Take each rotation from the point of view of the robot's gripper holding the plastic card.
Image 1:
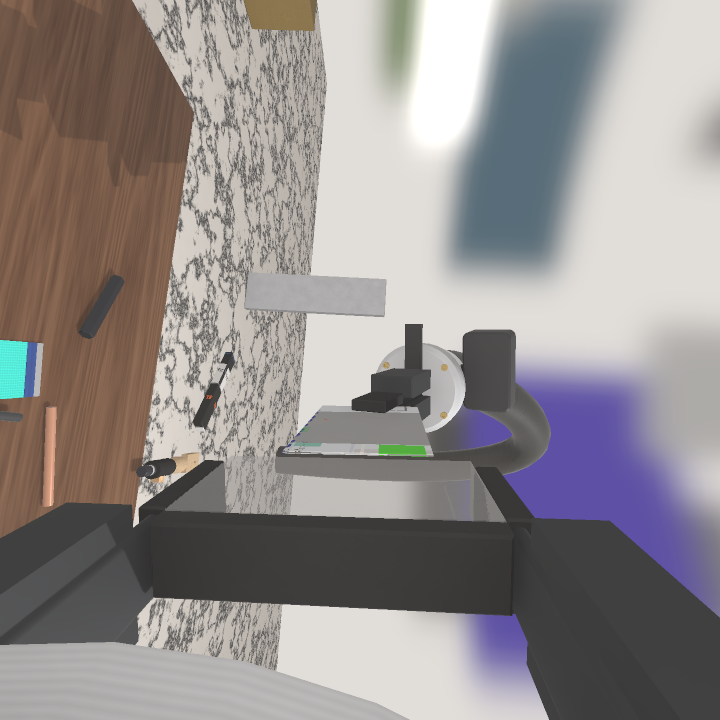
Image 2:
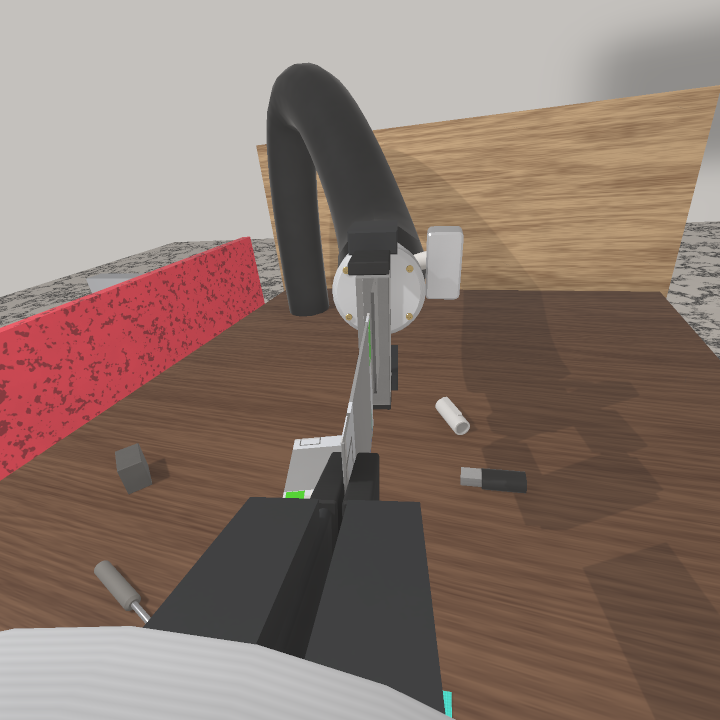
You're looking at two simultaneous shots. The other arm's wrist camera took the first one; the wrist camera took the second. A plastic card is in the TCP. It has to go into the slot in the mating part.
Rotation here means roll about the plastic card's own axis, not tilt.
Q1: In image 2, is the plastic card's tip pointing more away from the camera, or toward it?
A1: away
